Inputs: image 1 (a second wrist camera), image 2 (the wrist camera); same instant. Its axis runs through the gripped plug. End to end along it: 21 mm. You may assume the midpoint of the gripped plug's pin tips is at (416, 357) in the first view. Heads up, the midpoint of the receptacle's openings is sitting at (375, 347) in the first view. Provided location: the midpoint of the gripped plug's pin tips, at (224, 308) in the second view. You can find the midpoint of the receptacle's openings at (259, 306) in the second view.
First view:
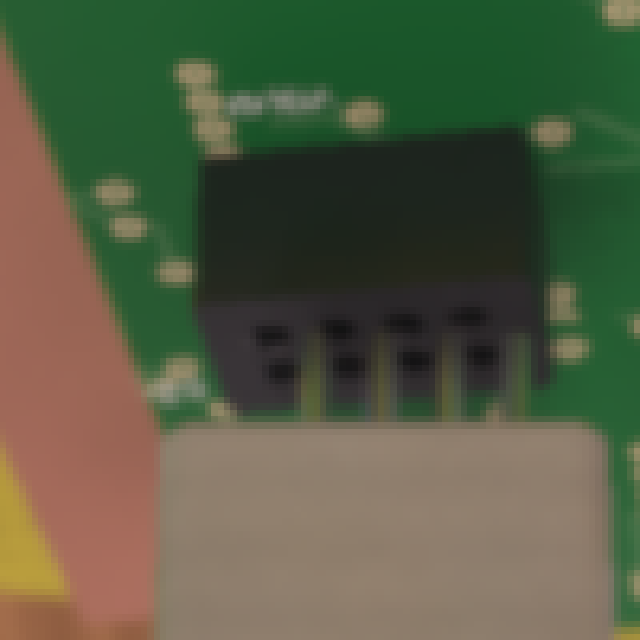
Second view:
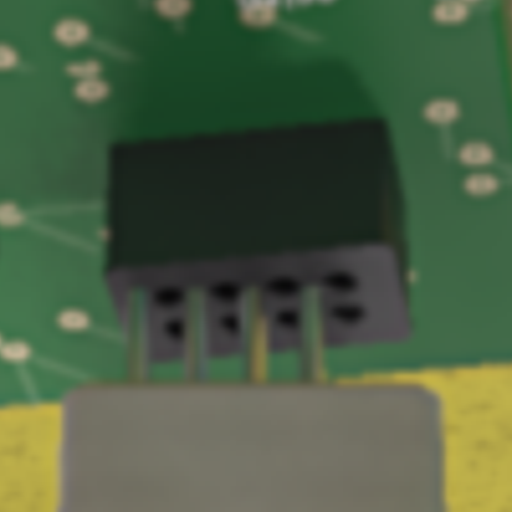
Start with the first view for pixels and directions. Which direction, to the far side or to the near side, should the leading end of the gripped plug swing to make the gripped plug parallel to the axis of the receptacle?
near side
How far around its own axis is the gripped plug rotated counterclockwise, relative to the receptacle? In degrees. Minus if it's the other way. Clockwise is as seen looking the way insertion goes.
-9
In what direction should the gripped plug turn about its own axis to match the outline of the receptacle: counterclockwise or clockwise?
counterclockwise
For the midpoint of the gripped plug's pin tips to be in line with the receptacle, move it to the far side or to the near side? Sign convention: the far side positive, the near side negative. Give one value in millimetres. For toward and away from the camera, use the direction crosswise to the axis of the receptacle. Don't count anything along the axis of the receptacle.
-0.3
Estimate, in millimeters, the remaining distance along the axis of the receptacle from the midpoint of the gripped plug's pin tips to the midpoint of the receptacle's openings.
0.3 mm
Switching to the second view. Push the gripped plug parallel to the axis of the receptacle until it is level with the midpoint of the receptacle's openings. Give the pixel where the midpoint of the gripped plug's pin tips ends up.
(224, 303)
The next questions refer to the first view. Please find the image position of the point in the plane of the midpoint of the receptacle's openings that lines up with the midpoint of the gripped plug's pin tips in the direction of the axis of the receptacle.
(416, 351)
